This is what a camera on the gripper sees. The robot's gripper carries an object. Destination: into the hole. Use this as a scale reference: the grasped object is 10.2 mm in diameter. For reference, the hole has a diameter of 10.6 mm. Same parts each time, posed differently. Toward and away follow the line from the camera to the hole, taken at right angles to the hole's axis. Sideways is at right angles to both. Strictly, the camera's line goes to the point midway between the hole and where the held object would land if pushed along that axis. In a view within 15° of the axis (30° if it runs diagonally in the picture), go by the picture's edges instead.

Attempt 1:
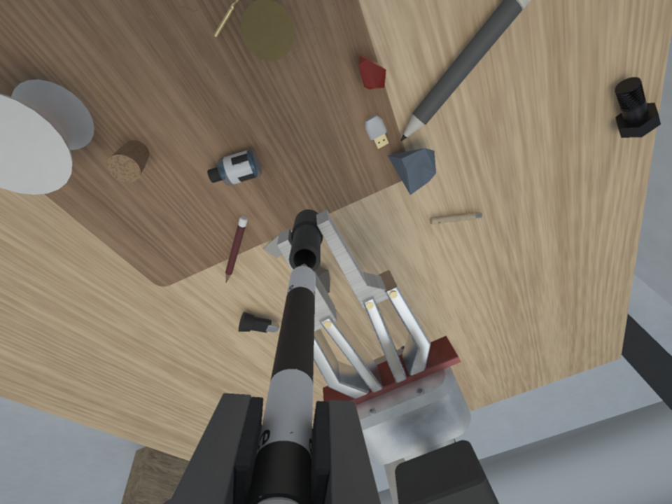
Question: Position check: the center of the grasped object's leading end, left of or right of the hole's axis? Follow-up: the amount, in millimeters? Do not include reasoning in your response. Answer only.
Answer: 0.0 mm
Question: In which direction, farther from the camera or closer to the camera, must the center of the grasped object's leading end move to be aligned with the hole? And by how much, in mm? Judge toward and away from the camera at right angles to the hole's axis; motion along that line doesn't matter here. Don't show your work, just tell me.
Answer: 0.0 mm
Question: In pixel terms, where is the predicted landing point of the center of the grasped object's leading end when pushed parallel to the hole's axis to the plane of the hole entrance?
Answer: [304, 259]
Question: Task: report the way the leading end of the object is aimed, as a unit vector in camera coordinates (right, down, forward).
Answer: [-0.05, -0.36, 0.93]

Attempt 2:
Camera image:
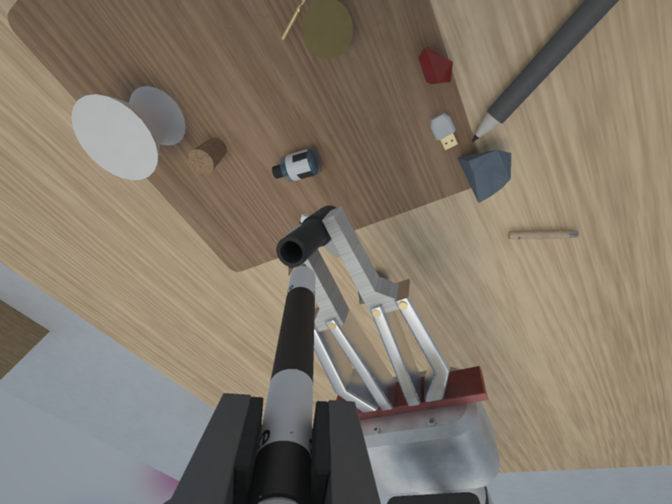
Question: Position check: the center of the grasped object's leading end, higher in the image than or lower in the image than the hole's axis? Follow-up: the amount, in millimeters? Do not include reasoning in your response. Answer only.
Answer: lower, 7.8 mm
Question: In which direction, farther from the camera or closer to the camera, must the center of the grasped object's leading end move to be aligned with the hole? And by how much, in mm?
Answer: farther, 1.1 mm
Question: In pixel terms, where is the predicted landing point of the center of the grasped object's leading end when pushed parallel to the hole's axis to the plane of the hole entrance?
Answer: [305, 263]
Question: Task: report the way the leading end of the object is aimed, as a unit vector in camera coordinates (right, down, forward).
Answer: [-0.05, -0.36, 0.93]

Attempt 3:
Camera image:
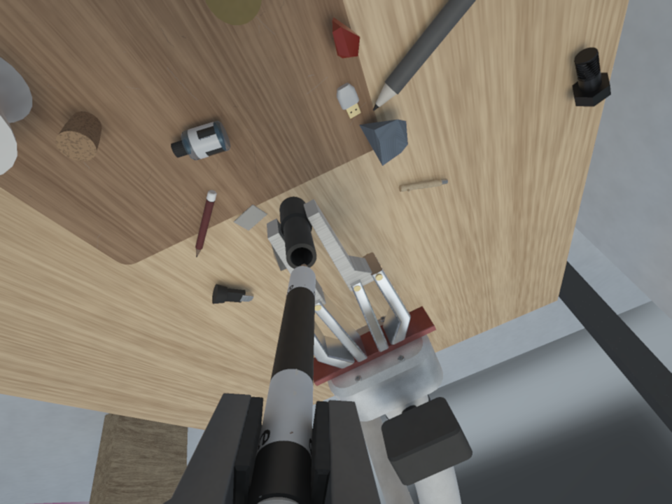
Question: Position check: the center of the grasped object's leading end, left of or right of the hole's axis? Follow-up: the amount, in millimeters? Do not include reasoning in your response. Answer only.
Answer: right, 0.6 mm
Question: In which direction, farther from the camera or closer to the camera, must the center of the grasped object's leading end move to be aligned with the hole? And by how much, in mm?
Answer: farther, 2.0 mm
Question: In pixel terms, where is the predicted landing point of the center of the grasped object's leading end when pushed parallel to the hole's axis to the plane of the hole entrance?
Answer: [302, 253]
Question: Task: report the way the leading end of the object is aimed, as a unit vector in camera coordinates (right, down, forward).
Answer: [-0.05, -0.36, 0.93]

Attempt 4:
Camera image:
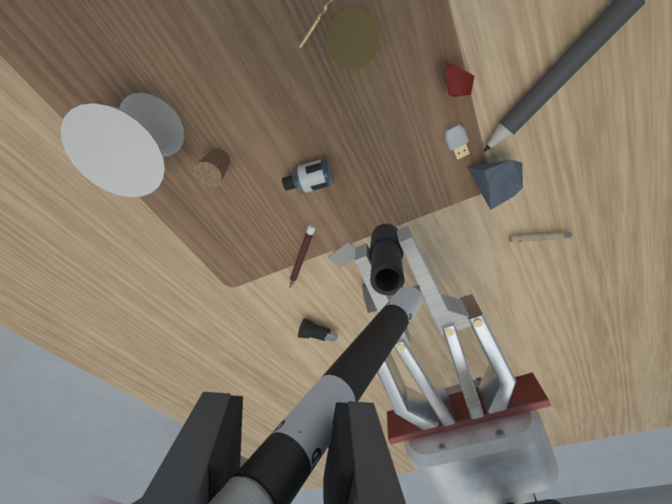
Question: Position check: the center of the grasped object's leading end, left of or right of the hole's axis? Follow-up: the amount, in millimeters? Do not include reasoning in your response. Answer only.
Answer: right, 12.5 mm
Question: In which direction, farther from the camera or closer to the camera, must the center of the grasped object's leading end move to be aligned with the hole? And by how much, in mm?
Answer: closer, 4.0 mm
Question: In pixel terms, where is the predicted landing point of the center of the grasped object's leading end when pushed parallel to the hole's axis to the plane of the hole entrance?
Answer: [418, 285]
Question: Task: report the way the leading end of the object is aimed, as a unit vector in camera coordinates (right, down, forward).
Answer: [0.47, -0.26, 0.84]

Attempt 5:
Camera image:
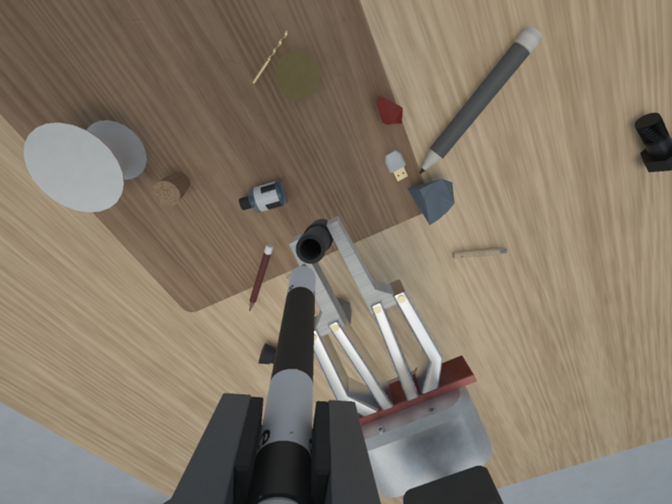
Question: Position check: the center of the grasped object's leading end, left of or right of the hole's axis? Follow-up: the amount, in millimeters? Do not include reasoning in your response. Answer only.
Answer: left, 0.7 mm
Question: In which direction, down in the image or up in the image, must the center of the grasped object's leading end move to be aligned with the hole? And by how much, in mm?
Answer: up, 3.7 mm
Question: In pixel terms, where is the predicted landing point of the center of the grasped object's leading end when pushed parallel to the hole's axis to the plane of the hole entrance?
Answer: [309, 256]
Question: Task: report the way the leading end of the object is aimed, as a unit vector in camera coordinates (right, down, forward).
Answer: [-0.05, -0.36, 0.93]
